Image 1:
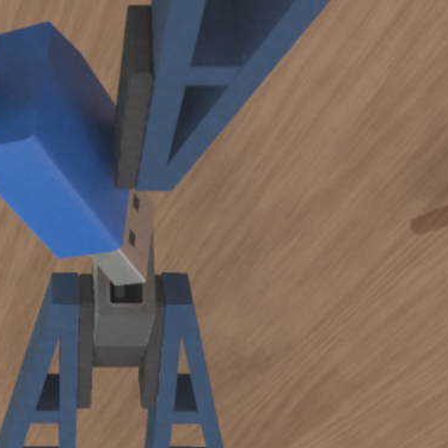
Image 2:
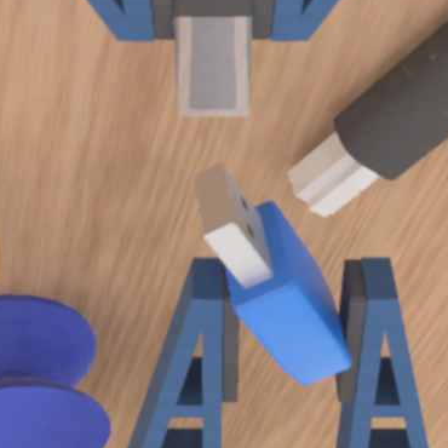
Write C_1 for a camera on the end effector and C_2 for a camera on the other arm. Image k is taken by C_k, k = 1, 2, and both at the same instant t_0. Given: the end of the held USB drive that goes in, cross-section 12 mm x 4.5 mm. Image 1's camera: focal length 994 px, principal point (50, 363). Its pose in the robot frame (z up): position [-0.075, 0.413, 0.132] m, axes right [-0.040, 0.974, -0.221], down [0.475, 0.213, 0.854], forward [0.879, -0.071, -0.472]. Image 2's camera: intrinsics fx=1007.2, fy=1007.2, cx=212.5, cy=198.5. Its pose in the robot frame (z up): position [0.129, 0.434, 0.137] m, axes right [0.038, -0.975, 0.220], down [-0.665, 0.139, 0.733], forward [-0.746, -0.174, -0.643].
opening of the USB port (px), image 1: (125, 265)
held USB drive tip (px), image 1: (135, 245)
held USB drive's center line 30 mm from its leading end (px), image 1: (28, 108)
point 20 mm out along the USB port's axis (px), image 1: (137, 201)
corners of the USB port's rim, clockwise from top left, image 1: (108, 227), (140, 227), (143, 303), (110, 303)
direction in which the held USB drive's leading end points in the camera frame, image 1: [0.46, 0.40, 0.79]
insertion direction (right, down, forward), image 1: [0.00, 0.32, 0.95]
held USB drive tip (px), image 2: (212, 198)
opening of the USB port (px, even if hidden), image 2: (212, 80)
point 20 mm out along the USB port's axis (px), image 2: (212, 206)
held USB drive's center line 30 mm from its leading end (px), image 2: (305, 321)
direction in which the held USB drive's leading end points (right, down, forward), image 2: [-0.46, -0.61, -0.65]
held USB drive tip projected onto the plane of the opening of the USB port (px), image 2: (212, 98)
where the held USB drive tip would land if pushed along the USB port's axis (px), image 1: (126, 290)
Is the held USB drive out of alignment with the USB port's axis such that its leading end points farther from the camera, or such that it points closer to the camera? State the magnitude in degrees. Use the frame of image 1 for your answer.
closer, 2 degrees
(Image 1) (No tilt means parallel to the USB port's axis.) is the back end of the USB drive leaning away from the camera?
yes
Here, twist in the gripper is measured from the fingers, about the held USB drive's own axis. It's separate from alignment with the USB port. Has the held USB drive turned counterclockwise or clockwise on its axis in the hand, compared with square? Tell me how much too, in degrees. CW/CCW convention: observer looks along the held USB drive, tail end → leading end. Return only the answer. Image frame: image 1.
clockwise, 8 degrees
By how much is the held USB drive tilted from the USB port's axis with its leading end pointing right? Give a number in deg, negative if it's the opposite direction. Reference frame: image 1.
28
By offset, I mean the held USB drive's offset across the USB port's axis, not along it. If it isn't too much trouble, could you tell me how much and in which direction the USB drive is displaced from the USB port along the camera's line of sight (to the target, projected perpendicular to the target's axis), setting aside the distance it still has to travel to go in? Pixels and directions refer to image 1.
3.9 mm toward the camera
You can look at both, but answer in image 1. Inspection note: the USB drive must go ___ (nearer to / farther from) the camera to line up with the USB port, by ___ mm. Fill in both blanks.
Farther from, 3.9 mm
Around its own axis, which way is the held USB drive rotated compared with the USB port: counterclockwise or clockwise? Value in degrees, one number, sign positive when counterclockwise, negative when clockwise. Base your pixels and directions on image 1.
-6
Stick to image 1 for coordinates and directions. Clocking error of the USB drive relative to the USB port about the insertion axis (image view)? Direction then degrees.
CW 6 deg
